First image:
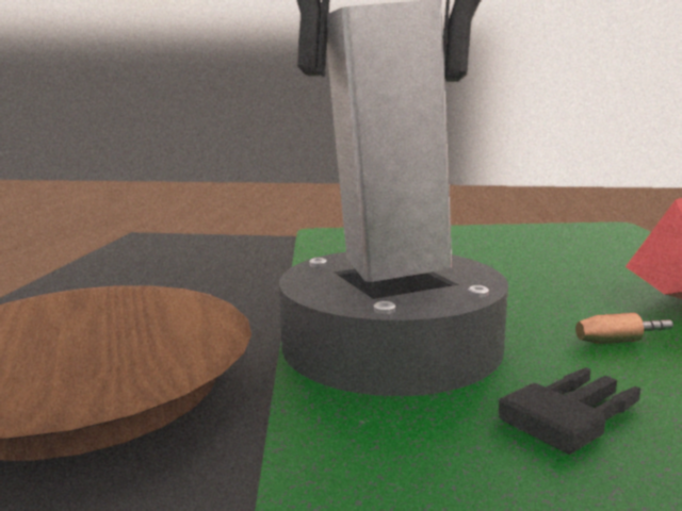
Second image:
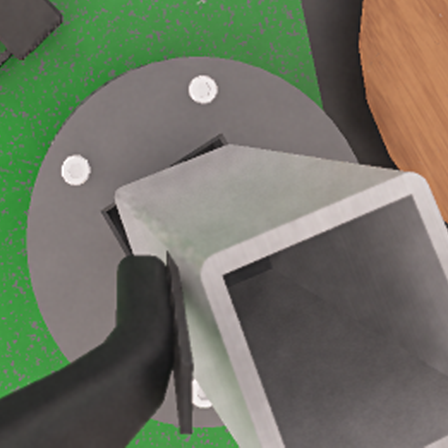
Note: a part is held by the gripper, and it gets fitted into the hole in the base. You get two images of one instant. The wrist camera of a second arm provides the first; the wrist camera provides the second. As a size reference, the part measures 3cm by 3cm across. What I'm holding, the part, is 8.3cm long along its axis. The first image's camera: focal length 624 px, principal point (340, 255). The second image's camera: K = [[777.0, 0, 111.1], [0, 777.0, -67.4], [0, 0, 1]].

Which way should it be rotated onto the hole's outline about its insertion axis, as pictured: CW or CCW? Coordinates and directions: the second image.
CCW

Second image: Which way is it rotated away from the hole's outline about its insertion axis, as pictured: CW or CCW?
CW

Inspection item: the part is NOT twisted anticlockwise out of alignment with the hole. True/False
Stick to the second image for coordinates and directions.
True

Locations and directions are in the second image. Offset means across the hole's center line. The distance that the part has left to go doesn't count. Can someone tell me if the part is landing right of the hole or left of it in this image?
It's landing left of it.

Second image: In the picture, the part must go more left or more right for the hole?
More right

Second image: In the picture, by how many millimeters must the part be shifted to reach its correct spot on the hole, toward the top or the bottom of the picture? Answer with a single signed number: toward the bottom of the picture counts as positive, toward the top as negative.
+2 mm

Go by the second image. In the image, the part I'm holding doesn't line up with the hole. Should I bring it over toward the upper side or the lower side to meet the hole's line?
lower

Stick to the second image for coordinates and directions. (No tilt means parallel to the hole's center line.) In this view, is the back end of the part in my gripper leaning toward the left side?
No

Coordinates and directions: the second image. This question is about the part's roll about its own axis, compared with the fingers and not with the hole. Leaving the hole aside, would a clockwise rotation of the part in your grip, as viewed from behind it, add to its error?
No

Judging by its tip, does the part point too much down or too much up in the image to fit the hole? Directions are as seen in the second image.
down

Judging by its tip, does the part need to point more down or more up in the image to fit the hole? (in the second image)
up
